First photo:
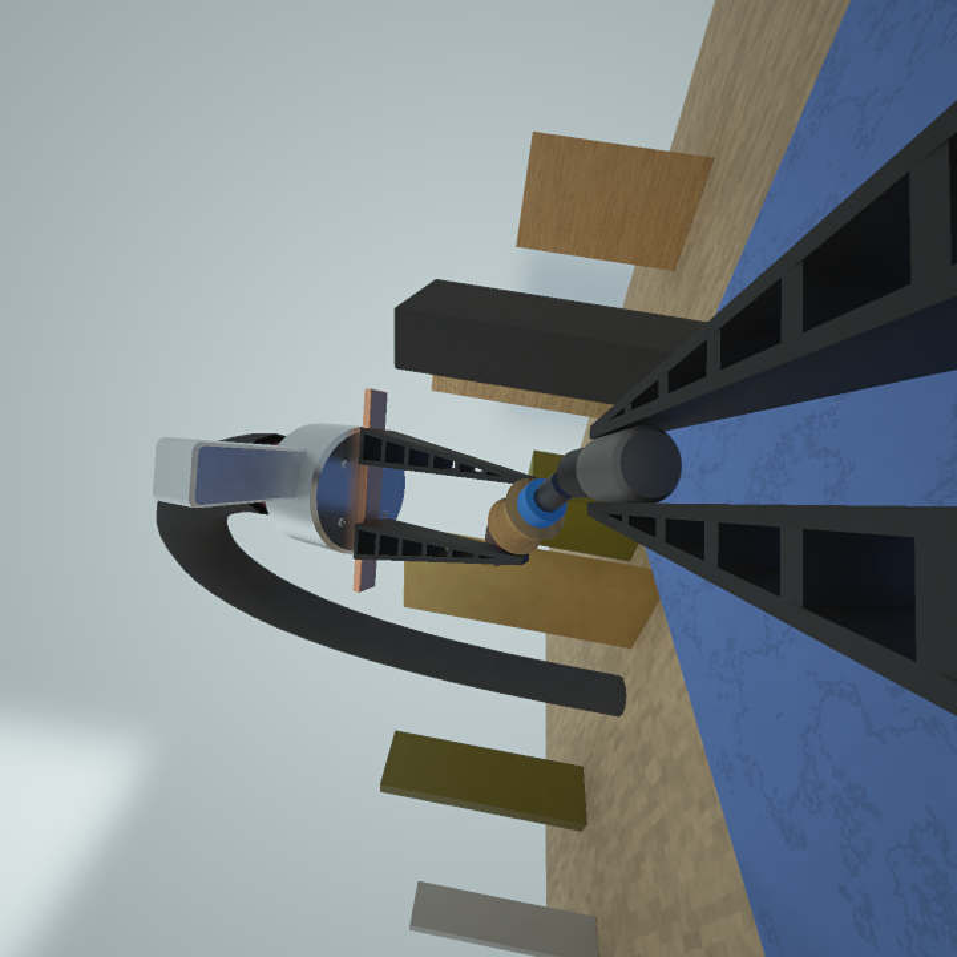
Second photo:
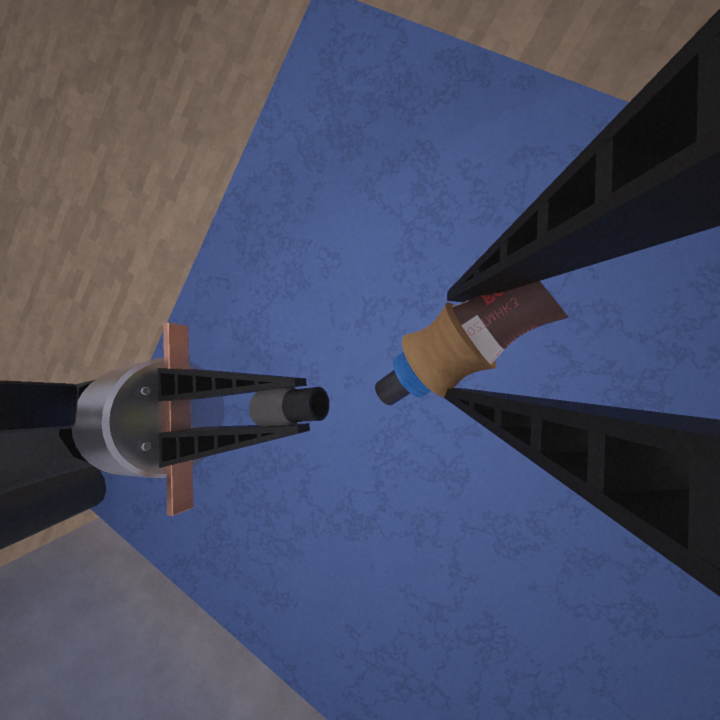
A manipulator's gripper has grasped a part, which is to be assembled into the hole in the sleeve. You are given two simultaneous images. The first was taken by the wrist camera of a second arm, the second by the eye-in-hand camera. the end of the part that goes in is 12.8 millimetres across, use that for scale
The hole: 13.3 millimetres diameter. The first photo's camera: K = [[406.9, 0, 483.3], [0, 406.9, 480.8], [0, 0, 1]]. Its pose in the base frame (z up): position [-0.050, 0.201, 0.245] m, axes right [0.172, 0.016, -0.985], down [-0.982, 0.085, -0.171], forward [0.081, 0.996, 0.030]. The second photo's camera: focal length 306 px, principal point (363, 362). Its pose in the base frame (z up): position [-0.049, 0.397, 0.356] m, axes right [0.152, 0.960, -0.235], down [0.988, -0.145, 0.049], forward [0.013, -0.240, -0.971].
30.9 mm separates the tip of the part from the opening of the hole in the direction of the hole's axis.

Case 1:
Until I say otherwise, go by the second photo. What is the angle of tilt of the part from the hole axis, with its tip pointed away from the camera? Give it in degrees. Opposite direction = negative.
+10
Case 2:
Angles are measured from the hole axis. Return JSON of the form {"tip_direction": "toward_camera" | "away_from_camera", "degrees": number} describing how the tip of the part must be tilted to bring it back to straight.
{"tip_direction": "toward_camera", "degrees": 10}
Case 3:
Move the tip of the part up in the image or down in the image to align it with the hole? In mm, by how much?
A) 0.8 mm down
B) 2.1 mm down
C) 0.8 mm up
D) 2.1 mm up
B
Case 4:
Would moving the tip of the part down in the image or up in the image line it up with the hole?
down
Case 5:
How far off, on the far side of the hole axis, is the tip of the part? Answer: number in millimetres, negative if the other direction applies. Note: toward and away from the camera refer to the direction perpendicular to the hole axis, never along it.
+8.3
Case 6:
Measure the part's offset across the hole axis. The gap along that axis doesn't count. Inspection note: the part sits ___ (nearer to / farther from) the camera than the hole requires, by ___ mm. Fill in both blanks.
Farther from, 8.3 mm
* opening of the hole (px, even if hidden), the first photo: (579, 473)
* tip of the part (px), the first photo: (564, 484)
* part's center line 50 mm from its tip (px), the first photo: (513, 526)
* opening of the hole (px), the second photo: (319, 403)
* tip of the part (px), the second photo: (384, 393)
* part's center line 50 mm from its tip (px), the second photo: (477, 329)
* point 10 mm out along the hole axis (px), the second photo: (337, 402)
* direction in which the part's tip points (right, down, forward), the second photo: [-0.68, 0.54, 0.50]
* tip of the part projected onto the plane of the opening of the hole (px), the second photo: (329, 398)
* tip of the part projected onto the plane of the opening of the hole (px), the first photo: (601, 480)
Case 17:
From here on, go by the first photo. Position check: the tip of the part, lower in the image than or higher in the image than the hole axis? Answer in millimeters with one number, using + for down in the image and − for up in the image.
+3.3
